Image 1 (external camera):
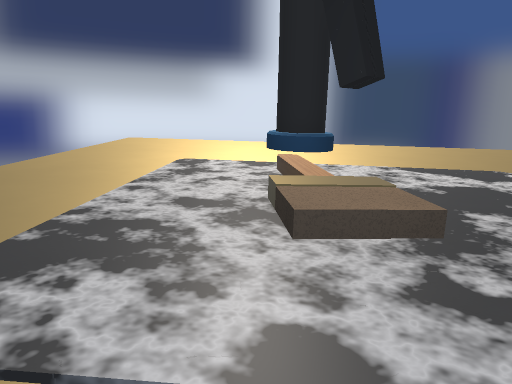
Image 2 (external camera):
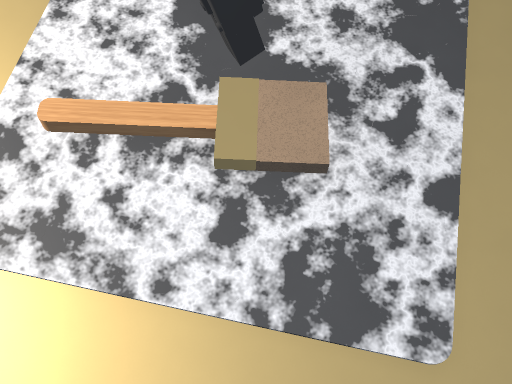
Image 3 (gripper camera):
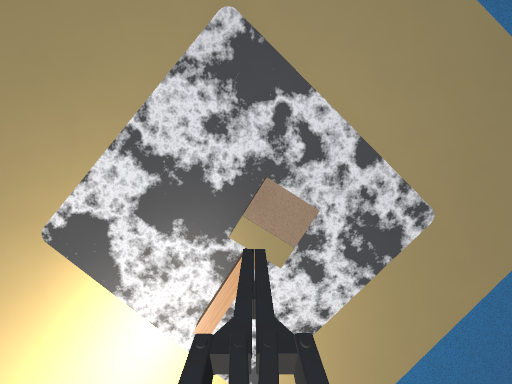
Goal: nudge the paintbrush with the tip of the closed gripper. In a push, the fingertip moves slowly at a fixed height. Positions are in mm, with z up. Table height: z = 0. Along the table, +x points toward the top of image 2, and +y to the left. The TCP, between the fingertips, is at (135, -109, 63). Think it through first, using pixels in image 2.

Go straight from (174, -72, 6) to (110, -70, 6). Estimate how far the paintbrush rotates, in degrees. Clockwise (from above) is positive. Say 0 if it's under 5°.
Center of mass: (222, 122)
Path: (190, 60) to (182, 140)
Looking along the push, its line passes 24 mm right of the center of mass.
Pushing on the right turns it counterclockwise.
Answer: -24
